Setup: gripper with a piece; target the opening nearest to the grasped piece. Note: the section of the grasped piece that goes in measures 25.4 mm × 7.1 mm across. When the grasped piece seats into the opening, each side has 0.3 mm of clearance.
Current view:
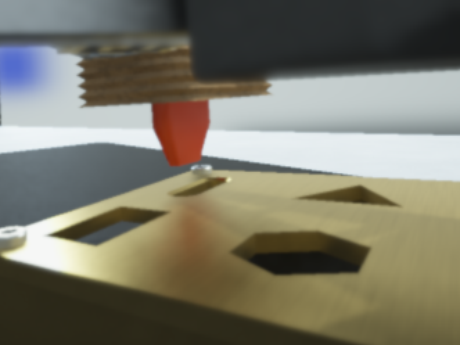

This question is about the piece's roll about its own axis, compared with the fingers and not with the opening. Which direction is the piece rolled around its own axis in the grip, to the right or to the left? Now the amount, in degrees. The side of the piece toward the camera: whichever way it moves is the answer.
Right, 28 degrees

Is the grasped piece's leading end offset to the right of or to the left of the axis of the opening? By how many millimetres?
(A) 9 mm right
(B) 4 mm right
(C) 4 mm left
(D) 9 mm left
C

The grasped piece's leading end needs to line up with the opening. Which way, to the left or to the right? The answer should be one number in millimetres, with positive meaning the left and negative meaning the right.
-4

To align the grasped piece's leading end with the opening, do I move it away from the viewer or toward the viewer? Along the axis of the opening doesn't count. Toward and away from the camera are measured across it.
Toward

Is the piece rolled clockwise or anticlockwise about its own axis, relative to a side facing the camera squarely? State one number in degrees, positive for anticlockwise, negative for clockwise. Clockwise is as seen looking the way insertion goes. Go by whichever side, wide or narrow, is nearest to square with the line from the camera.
-36

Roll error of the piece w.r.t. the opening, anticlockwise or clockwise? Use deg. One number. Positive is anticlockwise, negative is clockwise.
-4

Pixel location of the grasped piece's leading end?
[185, 162]

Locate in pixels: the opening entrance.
[200, 185]

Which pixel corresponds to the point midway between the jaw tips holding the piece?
[169, 50]

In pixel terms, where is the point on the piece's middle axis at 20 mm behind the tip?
[181, 98]

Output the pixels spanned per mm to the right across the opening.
3.5

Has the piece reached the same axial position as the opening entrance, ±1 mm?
No

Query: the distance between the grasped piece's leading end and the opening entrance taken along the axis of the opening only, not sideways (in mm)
6 mm

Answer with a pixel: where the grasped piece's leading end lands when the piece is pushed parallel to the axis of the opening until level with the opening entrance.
[186, 181]

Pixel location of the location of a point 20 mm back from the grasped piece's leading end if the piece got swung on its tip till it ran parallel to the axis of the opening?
[181, 98]
